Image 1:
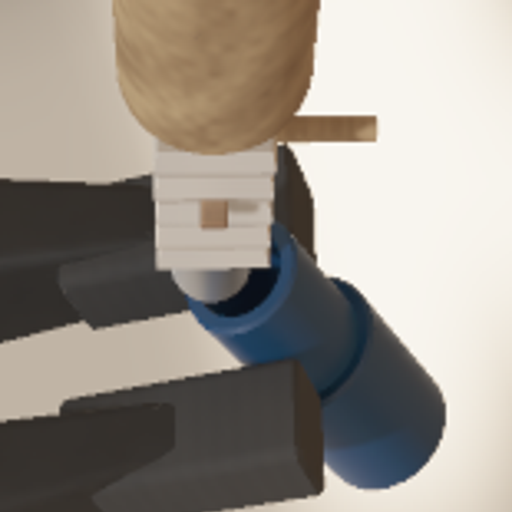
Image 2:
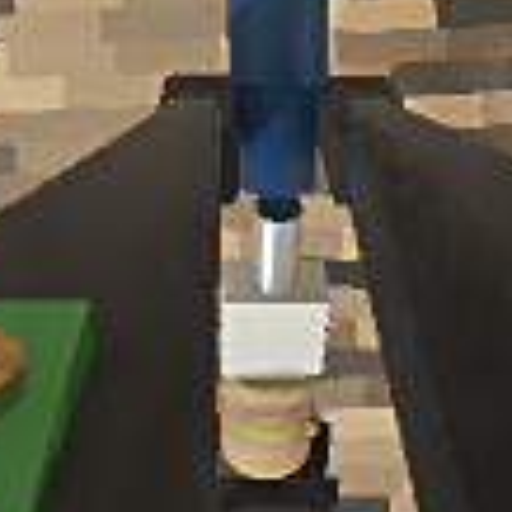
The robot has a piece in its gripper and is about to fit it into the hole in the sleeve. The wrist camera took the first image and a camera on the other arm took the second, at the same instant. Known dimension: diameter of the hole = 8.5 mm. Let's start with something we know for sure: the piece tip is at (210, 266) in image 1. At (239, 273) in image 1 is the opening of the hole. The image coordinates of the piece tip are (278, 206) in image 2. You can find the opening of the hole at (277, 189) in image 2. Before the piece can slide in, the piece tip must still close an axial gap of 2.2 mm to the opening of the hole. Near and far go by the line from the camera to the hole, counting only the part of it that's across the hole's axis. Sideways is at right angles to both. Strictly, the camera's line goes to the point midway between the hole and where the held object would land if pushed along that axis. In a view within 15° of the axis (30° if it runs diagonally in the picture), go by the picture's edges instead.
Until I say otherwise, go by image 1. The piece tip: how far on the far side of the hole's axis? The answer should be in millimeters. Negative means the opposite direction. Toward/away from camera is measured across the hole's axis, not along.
1.3

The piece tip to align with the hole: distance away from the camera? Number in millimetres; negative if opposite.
-1.3

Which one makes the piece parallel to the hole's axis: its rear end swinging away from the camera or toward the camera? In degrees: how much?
Away, 18°

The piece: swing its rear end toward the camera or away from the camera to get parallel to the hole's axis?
Away

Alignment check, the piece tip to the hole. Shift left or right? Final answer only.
Right

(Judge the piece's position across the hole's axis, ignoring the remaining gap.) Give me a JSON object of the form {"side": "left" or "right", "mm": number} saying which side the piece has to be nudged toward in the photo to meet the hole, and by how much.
{"side": "right", "mm": 1.5}

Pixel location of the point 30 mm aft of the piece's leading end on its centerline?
(214, 71)

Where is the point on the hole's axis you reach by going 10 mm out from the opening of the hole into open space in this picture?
(191, 222)

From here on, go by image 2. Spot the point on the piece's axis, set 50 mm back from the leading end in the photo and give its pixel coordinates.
(265, 430)

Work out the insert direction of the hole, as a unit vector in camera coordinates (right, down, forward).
[0.00, -0.99, -0.12]

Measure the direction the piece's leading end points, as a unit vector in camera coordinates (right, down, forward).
[0.02, -0.83, -0.56]

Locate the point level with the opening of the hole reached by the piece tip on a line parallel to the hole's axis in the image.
(278, 191)

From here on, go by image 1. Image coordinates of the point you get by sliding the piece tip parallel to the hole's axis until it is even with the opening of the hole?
(220, 277)

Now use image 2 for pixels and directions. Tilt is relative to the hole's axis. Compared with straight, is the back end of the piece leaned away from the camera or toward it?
Away from the camera

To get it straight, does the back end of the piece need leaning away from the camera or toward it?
Toward the camera
